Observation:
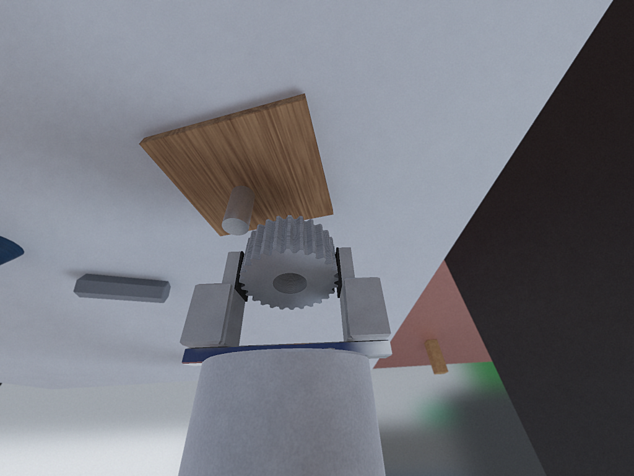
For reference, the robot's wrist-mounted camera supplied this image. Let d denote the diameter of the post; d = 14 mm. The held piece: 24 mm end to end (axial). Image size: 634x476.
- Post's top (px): [235, 227]
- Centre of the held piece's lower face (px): [291, 249]
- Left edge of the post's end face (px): [221, 225]
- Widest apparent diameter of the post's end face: 27 px
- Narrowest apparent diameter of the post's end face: 17 px
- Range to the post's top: 13.2 cm
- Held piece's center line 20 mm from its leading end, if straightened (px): [290, 280]
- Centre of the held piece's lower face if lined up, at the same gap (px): [232, 237]
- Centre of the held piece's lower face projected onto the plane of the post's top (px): [291, 239]

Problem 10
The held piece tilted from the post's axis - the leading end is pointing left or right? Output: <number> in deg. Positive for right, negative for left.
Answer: +1.3

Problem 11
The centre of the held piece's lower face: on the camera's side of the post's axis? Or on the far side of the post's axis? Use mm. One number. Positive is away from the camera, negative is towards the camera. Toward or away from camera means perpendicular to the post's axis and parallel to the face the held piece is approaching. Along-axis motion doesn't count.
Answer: +4.2

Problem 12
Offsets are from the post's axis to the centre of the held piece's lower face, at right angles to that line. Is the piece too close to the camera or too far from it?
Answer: Too far

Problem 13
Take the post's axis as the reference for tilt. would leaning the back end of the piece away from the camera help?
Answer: yes
